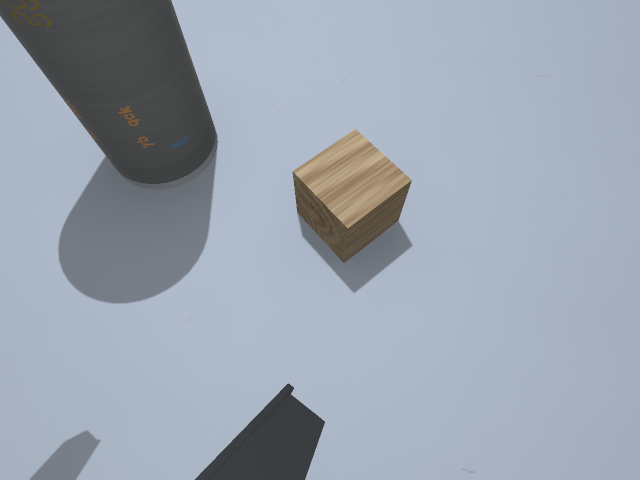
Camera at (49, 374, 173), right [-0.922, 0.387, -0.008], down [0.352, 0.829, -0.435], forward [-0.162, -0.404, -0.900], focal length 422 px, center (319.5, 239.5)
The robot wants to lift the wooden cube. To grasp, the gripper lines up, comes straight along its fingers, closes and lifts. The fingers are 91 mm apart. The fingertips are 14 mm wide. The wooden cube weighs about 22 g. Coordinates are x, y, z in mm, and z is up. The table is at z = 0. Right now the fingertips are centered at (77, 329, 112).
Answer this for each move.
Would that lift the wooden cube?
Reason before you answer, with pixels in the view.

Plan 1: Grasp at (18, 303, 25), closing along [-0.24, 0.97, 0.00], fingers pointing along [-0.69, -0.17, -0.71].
Open fingertips: (261, 152) and (401, 317)
Their height above the table: 25 mm
Way in: clear.
The fingers overlap it by 4 mm from their tips.
They only catch its edge, so the first finger pushes it aside.
Answer: No.
